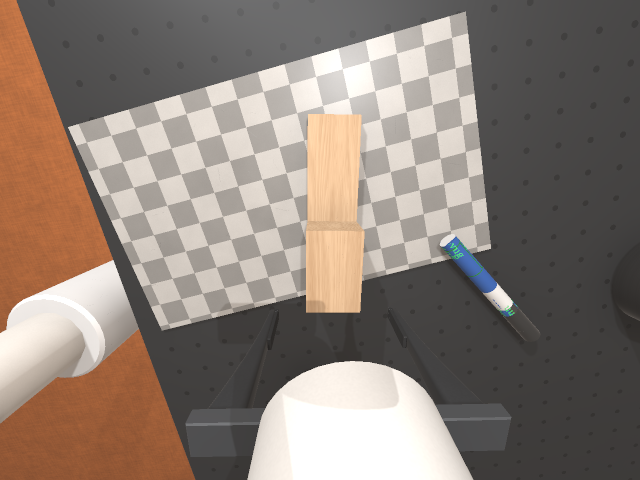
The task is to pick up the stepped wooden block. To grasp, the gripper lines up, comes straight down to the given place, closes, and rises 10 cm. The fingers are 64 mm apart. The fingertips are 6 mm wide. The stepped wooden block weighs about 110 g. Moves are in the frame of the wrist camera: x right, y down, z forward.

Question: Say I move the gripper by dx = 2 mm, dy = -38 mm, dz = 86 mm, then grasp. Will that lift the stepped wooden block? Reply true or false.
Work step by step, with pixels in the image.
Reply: Open fingertips: [295, 245] and [366, 244]
Their height above the table: 12 mm
Way in: clear.
The fingers overlap it by 39 mm from their tips.
Width at the pads: 43 mm
Once gripped, the pads press on it head-on.
Weight: about 110 g
Center of mass: [332, 242], 4 mm horizontally from the middle of where it's gripped
The pads can hold that.
Answer: true

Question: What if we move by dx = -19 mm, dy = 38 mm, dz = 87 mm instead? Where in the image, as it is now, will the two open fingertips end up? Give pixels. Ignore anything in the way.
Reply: [272, 328] and [342, 327]

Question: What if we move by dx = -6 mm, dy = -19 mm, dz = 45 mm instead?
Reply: [279, 272] and [364, 271]

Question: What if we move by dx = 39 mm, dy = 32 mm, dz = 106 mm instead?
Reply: [335, 317] and [400, 316]

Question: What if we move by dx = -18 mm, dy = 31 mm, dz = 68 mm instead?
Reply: [269, 328] and [345, 327]

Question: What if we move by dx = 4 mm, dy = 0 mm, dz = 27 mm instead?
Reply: [291, 302] and [384, 301]

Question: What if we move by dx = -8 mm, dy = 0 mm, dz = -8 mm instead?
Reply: [262, 317] and [376, 315]

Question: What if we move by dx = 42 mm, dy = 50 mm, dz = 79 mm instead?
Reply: [340, 345] and [413, 344]
